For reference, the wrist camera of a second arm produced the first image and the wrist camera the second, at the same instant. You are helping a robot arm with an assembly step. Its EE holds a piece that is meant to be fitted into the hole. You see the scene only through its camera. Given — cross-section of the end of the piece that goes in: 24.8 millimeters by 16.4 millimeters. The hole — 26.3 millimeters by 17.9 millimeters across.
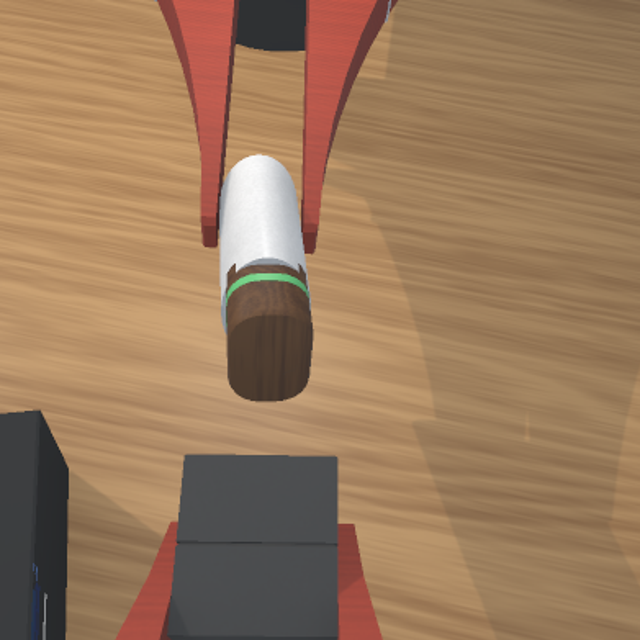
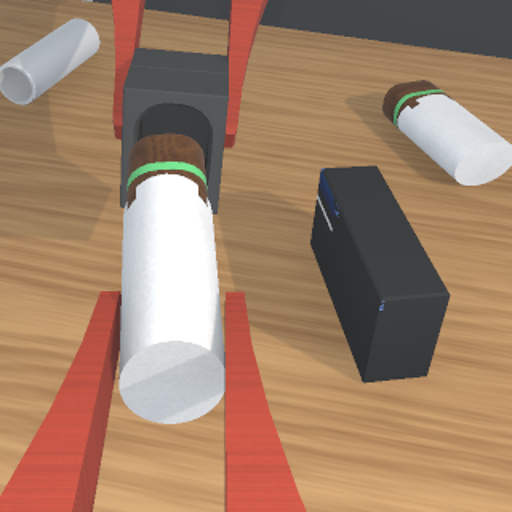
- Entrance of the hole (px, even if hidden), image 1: (265, 487)
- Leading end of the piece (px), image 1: (270, 360)
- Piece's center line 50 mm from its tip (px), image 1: (258, 212)
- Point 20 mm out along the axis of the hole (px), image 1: (270, 393)
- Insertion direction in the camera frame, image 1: [-0.01, 0.90, -0.44]
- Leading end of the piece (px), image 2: (166, 173)
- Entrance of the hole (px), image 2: (172, 154)
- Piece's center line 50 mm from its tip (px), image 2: (173, 376)
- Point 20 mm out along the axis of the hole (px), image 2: (166, 194)
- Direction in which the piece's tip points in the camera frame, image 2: [-0.10, -0.69, 0.72]
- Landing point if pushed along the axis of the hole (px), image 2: (173, 128)
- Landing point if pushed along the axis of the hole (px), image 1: (265, 474)
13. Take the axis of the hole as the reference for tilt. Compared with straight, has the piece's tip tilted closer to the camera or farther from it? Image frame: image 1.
Closer to the camera.
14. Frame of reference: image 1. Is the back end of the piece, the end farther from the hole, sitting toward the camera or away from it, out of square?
Away from it
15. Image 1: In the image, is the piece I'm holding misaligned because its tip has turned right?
Yes
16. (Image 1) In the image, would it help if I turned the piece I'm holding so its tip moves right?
No
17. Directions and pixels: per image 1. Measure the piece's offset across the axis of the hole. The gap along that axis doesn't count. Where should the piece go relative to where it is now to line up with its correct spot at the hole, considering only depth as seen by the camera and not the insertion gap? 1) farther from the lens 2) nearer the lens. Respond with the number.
1
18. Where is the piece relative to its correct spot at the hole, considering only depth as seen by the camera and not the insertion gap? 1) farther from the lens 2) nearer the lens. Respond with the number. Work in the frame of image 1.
2
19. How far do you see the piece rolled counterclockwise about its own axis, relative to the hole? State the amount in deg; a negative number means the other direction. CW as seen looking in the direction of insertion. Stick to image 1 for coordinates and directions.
4.1
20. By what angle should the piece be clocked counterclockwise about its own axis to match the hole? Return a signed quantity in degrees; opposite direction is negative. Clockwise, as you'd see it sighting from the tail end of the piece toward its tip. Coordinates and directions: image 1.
-4.1
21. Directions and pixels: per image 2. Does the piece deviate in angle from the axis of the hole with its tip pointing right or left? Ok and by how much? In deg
Left, 6.9 deg
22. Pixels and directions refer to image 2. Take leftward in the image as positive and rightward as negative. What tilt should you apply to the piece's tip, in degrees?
-6.9°
